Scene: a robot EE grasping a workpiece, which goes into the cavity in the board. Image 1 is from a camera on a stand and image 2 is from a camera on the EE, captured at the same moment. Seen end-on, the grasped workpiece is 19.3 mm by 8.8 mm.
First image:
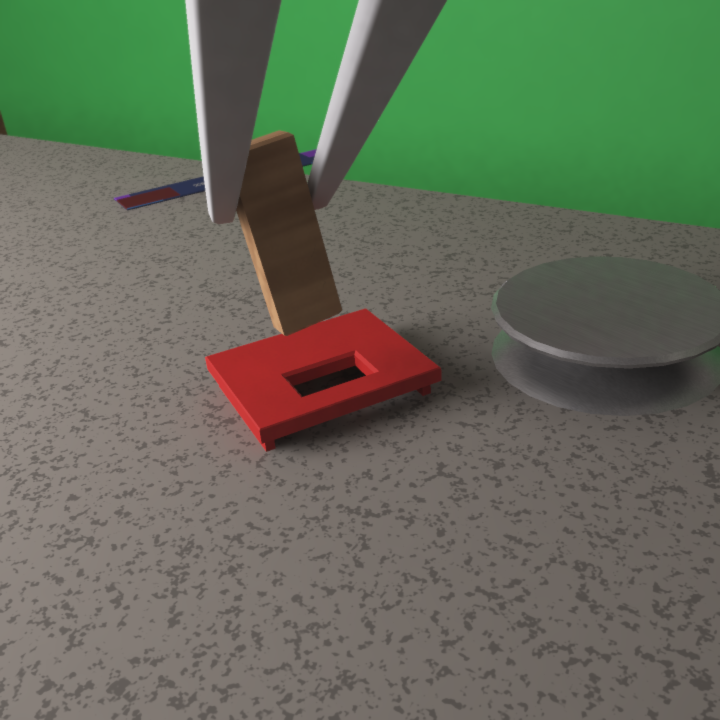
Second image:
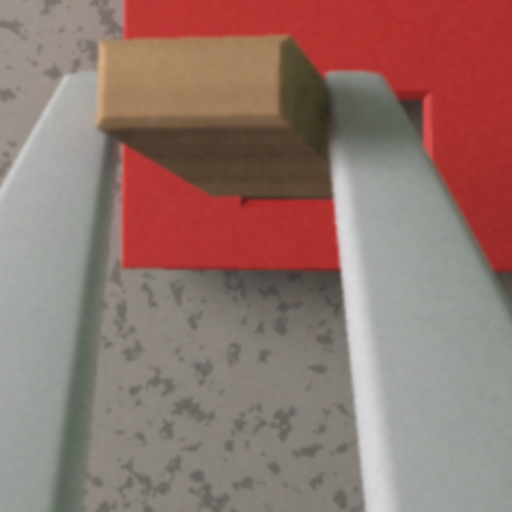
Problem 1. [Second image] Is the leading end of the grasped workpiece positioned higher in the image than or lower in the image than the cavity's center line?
Lower
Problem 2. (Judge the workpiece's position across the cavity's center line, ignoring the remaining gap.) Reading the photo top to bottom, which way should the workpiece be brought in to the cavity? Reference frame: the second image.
Toward the top
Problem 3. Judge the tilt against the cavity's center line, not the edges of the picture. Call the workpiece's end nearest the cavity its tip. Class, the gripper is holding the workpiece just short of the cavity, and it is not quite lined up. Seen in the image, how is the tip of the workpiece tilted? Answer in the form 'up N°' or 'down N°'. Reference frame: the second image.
down 7°
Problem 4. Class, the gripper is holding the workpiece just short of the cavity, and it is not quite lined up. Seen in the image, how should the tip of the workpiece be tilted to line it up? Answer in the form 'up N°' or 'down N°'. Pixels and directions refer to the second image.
up 7°
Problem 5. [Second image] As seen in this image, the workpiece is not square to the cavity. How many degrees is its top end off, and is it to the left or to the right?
7 degrees, to the left
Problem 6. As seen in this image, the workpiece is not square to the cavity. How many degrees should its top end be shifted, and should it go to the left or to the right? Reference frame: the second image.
7 degrees, to the right
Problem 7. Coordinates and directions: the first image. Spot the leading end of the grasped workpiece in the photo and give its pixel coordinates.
(308, 321)
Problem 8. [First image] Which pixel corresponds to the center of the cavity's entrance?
(329, 372)
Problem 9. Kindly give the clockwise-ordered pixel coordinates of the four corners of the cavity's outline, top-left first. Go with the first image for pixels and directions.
(284, 374), (354, 352), (374, 370), (303, 394)
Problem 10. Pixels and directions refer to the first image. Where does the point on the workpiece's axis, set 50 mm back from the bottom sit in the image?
(259, 158)
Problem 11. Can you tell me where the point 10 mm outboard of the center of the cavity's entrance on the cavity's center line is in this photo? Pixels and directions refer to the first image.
(326, 345)
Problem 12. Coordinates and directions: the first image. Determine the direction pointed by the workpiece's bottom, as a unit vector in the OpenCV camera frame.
[0.24, 0.86, 0.44]
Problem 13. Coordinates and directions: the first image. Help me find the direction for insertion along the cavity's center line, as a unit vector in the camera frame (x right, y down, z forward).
[0.08, 0.86, 0.50]
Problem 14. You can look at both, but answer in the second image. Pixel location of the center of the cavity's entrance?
(336, 149)
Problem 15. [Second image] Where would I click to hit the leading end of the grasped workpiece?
(287, 162)
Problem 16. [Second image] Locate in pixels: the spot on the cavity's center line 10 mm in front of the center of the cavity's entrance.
(334, 146)
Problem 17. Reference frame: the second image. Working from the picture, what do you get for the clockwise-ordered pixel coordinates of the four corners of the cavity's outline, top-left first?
(248, 98), (424, 98), (424, 200), (248, 199)
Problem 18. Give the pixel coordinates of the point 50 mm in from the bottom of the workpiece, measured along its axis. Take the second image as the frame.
(201, 89)
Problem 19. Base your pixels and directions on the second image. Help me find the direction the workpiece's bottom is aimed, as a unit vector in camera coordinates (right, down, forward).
[0.21, 0.21, 0.96]
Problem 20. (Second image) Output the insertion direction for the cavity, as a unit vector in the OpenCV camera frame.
[0.09, 0.09, 0.99]
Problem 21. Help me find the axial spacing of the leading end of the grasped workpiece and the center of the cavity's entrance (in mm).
21.1 mm
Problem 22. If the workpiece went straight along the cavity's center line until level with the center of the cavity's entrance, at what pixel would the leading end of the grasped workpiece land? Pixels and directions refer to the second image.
(294, 166)
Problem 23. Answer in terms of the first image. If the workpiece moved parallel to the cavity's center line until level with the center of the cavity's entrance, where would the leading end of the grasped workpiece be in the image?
(316, 381)
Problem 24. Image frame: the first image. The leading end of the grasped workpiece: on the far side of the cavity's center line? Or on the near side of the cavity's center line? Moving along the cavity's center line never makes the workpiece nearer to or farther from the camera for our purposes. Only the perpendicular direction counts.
Near side
